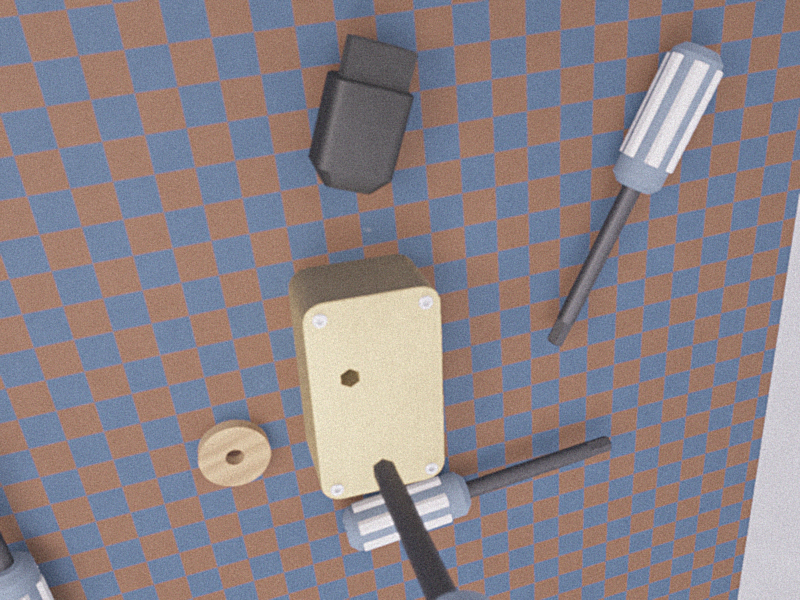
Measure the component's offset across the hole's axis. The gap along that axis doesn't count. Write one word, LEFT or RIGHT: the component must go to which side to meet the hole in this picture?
RIGHT
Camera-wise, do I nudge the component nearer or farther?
nearer
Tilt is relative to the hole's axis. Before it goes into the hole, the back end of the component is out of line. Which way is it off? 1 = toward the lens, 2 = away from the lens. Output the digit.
1
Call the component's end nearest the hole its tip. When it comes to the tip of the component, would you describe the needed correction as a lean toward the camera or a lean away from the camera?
Toward
